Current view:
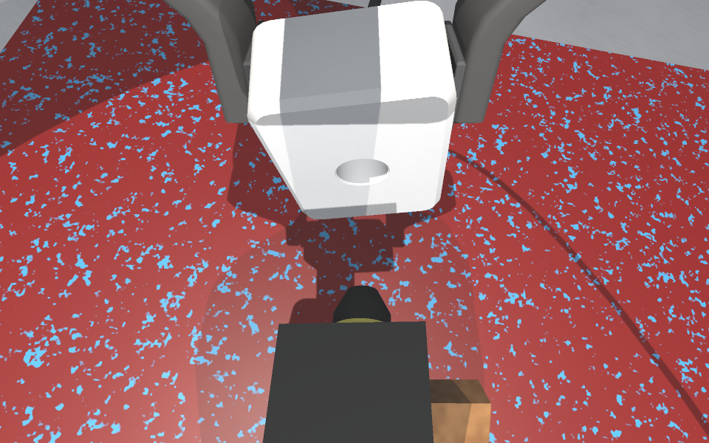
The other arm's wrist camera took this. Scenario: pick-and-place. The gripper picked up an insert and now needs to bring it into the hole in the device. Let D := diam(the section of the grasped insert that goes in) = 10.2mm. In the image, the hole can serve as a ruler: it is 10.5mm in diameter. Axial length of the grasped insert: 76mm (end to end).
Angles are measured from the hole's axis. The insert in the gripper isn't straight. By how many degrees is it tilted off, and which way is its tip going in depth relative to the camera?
12°, tip away from the camera
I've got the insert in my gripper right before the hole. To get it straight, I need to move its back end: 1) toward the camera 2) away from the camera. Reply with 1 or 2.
2
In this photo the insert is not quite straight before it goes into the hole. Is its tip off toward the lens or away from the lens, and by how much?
Away from the lens, 12°
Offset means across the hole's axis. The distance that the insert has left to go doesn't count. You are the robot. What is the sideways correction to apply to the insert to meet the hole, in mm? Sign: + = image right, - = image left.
+1.2 mm
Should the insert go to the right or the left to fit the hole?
It should go to the right.
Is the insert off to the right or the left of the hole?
It's off to the left.
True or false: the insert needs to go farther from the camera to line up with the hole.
False
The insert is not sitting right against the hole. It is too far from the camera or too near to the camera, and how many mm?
Too far from the camera, by 0.8 mm.
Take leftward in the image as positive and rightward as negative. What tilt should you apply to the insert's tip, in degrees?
4°
